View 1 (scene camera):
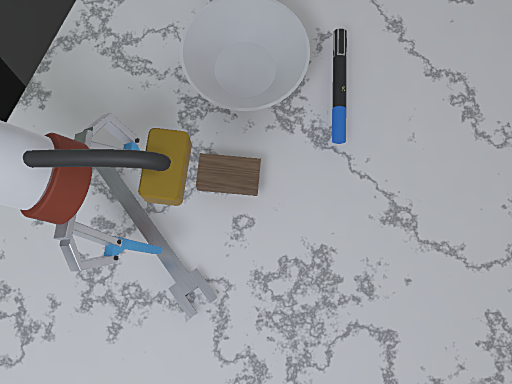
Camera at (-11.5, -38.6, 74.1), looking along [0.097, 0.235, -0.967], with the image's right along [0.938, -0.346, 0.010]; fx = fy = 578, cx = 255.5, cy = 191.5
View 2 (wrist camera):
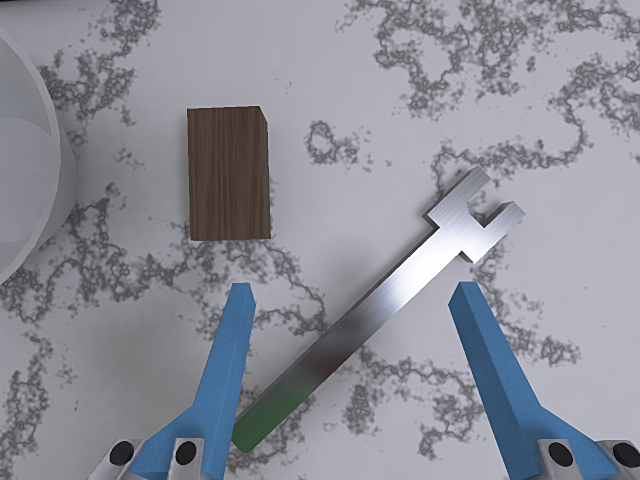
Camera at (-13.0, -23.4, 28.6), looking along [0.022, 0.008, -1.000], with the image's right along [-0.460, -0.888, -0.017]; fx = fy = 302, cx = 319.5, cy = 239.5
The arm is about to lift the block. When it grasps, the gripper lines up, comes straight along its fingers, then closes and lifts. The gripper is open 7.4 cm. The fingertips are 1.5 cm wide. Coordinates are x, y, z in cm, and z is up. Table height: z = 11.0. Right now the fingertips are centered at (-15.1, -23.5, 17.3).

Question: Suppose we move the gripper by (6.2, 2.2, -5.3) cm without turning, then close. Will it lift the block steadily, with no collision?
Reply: Yes.
